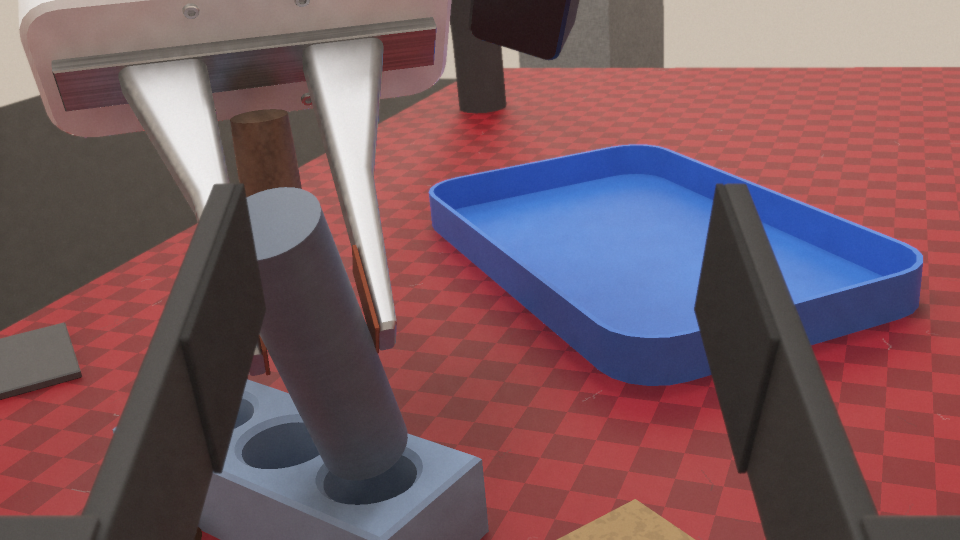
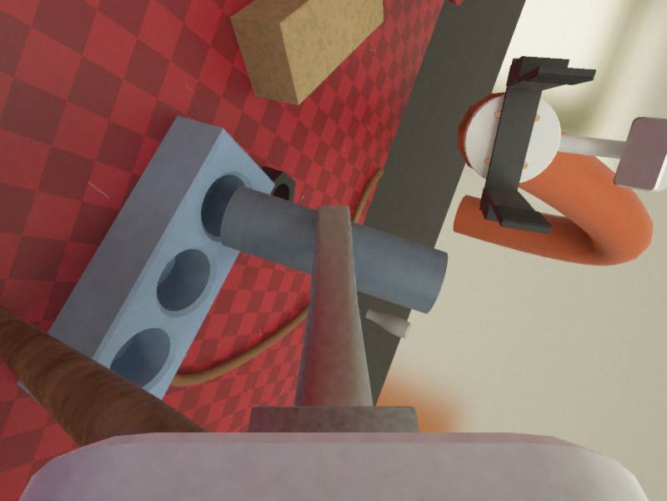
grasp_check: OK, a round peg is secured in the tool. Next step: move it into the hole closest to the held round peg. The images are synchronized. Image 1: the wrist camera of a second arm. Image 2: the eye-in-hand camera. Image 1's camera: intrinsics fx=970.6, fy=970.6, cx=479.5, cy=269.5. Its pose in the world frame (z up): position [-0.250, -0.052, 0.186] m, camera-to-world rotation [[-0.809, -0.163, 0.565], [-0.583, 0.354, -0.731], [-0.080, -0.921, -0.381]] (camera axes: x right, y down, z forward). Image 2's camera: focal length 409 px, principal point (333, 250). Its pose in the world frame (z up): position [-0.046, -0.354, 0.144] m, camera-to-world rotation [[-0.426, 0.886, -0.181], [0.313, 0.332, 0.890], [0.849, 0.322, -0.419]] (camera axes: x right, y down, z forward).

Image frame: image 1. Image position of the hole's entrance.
(369, 472)
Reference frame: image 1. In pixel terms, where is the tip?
(364, 443)
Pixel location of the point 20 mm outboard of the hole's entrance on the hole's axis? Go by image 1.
(360, 412)
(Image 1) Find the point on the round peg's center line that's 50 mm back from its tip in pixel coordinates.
(313, 326)
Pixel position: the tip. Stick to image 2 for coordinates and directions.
(234, 216)
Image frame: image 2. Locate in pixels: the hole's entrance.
(229, 207)
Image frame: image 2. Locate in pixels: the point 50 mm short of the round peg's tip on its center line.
(350, 254)
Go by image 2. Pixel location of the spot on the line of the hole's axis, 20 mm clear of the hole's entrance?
(265, 221)
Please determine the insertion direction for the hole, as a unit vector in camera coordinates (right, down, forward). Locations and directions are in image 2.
[-0.85, -0.32, 0.42]
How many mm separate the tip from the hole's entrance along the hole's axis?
7 mm
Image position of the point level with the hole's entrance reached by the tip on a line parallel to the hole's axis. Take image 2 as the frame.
(221, 211)
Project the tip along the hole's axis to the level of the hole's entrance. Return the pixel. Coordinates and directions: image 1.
(367, 464)
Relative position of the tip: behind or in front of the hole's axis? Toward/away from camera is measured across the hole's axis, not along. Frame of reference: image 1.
behind
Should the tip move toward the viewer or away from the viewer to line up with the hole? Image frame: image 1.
toward
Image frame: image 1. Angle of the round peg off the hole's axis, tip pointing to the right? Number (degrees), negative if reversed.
10
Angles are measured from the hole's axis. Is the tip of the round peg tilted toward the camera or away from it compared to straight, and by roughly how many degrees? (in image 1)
Away from the camera, 19°
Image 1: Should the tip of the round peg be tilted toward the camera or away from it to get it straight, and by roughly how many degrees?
Toward the camera, 19°
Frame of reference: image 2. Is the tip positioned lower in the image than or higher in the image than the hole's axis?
lower
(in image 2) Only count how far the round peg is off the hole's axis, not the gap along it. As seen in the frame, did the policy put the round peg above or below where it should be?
Below
